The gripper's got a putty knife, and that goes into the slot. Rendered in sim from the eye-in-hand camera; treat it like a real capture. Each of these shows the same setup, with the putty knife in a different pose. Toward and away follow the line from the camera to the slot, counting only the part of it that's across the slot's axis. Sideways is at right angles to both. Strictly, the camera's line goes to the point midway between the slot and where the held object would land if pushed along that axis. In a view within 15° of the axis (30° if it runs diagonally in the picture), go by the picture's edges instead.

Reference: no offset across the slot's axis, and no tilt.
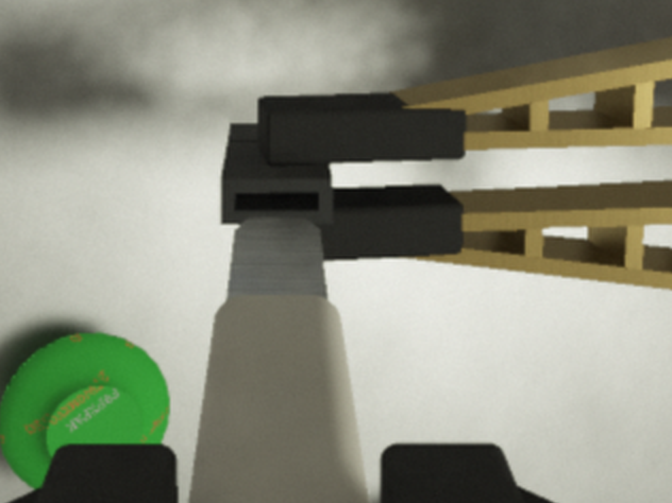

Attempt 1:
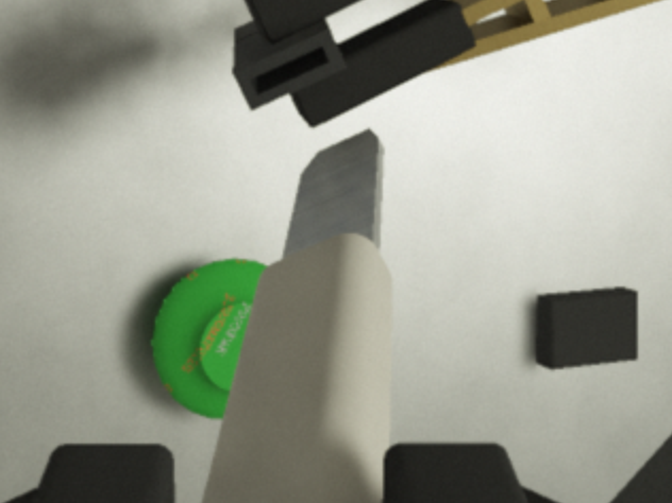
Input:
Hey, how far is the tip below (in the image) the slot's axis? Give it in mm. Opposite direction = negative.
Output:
4.9
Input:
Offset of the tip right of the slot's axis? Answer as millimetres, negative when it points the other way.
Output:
7.5
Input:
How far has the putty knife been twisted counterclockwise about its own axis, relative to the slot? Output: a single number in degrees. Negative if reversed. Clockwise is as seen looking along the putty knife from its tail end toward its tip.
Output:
3
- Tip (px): [344, 141]
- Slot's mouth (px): [289, 70]

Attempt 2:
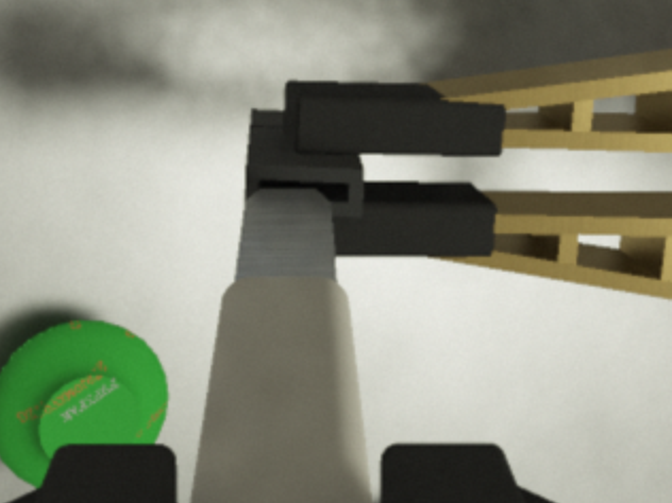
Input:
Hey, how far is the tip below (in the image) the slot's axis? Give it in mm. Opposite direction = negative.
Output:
-0.2
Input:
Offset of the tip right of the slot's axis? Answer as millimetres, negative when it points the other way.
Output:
-2.6
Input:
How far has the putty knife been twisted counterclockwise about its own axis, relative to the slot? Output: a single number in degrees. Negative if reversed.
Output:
3
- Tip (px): [287, 191]
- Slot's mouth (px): [303, 190]

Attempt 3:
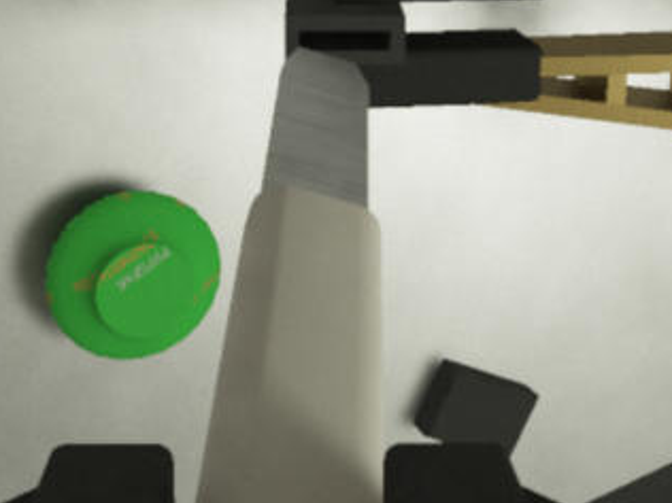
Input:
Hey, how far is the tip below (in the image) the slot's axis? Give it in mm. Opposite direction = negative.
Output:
0.8
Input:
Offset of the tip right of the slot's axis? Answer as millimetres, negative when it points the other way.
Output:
-3.0
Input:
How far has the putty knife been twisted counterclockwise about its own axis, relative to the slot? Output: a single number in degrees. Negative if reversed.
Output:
-17
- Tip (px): [326, 57]
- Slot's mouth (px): [344, 40]

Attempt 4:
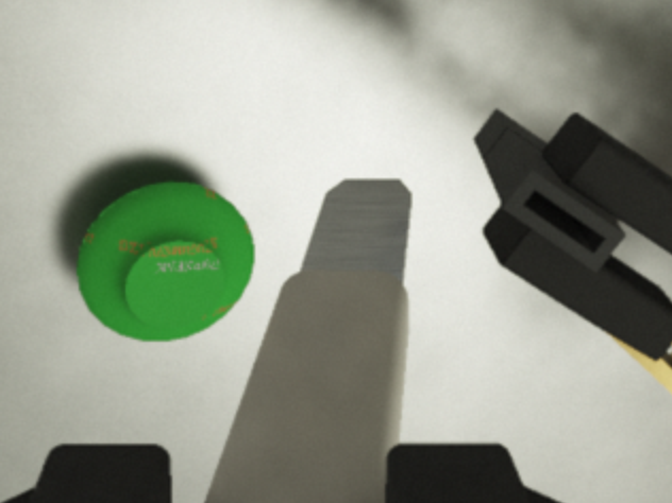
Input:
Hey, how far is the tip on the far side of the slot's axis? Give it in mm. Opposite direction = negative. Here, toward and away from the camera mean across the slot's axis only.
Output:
-18.5
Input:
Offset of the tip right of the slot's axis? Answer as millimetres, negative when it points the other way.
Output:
-26.3
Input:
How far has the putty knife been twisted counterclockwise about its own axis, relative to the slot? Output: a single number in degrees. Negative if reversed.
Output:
37
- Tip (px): [372, 181]
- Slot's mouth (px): [564, 221]
